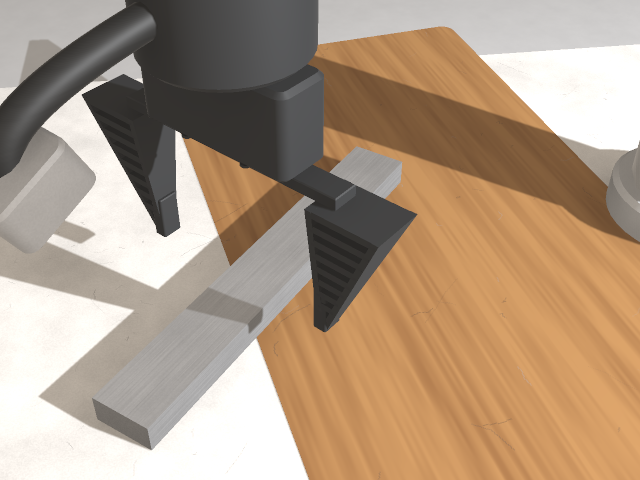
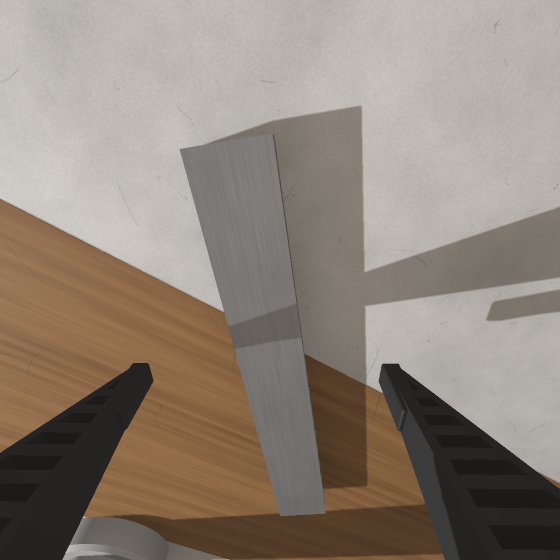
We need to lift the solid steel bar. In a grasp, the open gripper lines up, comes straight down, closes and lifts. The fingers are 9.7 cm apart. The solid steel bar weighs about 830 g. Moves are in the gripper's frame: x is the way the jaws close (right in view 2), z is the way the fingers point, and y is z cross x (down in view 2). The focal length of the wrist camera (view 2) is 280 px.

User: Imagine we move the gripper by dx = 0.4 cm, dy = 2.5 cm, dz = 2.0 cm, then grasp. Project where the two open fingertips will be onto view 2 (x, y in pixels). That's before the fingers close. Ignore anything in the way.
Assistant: (186, 380) and (369, 381)

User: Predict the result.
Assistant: It's held firmly, and lifts cleanly.

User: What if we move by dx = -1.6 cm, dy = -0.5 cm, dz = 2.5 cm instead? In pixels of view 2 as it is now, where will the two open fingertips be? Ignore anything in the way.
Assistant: (140, 327) and (333, 327)

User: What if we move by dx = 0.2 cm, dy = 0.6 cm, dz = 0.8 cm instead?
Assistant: (166, 369) and (376, 370)
